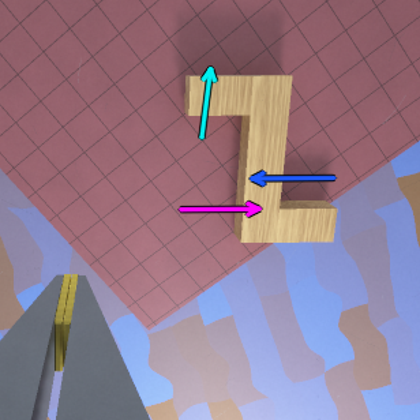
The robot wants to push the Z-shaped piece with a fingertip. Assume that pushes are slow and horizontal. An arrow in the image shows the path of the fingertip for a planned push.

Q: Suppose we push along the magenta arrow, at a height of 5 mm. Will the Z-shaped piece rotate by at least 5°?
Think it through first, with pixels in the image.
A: The push goes from (181, 209) to (258, 208).
In the image, it goes mostly right.
The center of mass is at (260, 160).
The push's line passes below the center of mass.
Pushing right, below the center of mass, turns it counterclockwise.
Answer: Yes.
